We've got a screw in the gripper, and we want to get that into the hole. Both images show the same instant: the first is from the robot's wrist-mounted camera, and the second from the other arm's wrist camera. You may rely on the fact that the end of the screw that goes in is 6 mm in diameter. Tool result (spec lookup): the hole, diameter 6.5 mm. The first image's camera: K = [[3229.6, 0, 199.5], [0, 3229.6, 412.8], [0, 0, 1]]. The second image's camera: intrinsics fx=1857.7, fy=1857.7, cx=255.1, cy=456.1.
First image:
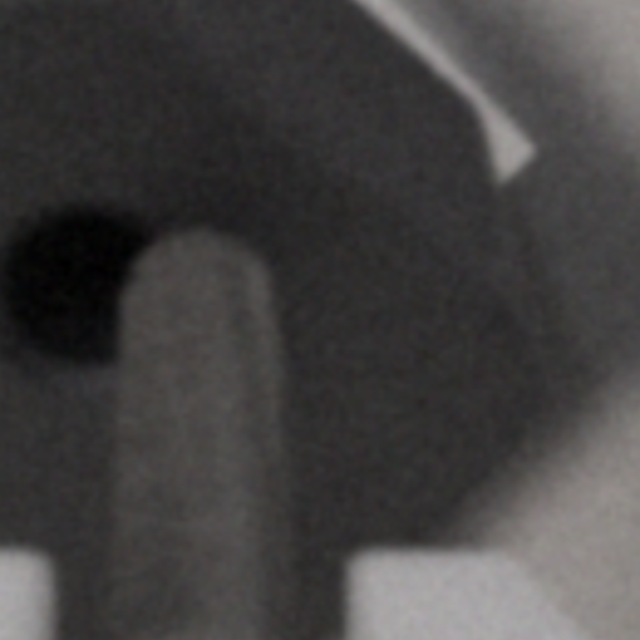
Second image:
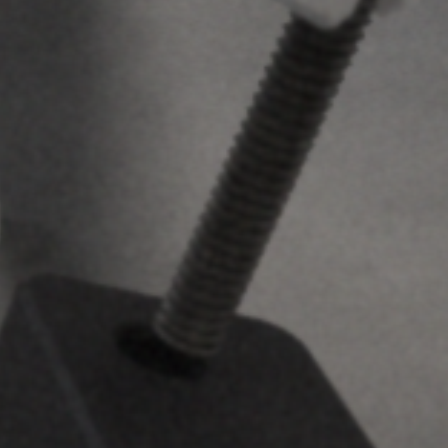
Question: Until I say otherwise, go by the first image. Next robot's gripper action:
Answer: Move the screw 4.3 mm to the left. Then guide it straight in.
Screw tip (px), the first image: [200, 300]
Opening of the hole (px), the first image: [86, 299]
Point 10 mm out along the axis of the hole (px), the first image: [77, 408]
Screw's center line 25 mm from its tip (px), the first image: [200, 611]
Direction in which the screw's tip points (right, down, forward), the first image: [0.00, -0.42, 0.91]
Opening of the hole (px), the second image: [160, 351]
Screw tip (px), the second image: [185, 337]
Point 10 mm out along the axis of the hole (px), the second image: [208, 242]
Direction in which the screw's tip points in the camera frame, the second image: [-0.39, 0.81, 0.44]
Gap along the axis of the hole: 0.1 mm
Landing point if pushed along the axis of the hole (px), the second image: [184, 339]
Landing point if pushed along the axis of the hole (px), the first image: [200, 298]
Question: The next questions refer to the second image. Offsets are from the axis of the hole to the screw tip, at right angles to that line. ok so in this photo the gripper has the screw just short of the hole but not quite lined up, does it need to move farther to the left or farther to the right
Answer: farther to the left
